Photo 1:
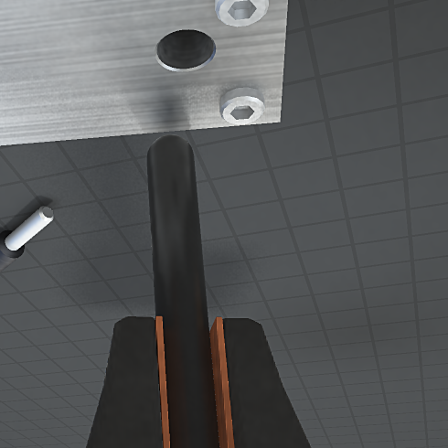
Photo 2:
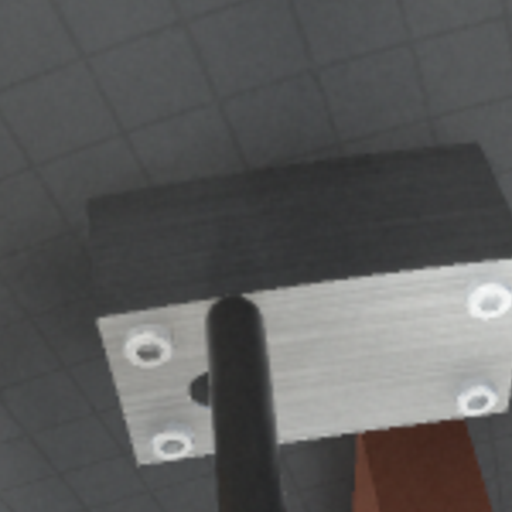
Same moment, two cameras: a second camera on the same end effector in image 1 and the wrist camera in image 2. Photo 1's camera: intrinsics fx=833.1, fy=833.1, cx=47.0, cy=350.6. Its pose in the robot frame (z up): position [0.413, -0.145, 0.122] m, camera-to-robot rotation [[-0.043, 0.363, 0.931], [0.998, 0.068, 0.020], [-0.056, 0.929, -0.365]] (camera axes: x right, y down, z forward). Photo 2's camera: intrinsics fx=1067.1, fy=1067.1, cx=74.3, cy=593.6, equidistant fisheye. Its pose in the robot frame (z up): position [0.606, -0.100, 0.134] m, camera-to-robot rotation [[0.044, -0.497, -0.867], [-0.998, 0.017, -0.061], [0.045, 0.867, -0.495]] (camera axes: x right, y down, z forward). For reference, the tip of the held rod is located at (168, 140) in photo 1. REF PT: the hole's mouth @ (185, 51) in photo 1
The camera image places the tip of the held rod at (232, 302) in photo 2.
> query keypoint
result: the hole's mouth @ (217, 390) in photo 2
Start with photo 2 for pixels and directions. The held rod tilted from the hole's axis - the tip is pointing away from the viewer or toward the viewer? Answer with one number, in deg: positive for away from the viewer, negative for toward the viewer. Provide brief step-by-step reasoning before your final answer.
If it were straight, the held rod would be seen about 46° from end-on
It's seen about 49° from end-on
Its tail end leans 49 - 46 = 3° away from the viewer, so its tip points toward the viewer
So: -3
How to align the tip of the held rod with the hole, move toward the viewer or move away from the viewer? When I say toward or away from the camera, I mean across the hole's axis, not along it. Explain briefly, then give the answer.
Photo 2: tip at (232, 302), hole at (217, 390)
Photo 1: tip at (168, 140), hole at (185, 51)
Let g be the gap along the axis, d the offset away from photo 2's camera, and s the offset to the right in photo 2
s ≈ 3.8 mm
In photo 2 it looks -10.0 mm out along the axis: 0.77 g + 0.64 d - 0.01 s = -10.0
In photo 1 it looks 12.6 mm out along the axis: 0.75 g - 0.66 d + 0.05 s = 12.6
Solving: g = 1.4 mm, d = -17.2 mm
So: Away
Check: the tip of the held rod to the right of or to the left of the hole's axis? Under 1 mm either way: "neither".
Right
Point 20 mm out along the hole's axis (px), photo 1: (185, 180)
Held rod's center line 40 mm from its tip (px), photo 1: (186, 382)
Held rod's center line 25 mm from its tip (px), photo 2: (249, 482)
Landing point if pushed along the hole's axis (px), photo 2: (230, 294)
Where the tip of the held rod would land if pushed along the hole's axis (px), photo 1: (168, 132)
